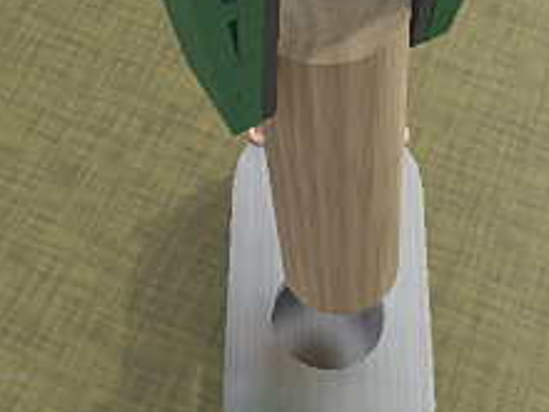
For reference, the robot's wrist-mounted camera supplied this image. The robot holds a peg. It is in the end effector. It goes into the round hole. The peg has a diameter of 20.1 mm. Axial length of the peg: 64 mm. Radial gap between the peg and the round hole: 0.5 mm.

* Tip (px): (340, 262)
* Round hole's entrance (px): (328, 313)
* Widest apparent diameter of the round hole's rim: 114 px
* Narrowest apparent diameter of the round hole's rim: 108 px
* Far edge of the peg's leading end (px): (351, 214)
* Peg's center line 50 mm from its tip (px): (330, 75)
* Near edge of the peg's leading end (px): (329, 314)
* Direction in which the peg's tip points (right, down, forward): [0.05, 0.59, 0.81]
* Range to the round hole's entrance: 18.1 cm
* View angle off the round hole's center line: 19°
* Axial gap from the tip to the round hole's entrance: 16.0 mm
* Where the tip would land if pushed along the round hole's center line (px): (334, 294)
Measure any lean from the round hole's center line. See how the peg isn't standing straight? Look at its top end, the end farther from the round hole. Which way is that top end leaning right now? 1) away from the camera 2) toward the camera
1
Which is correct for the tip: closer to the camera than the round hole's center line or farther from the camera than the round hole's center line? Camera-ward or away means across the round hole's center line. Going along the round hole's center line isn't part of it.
Farther
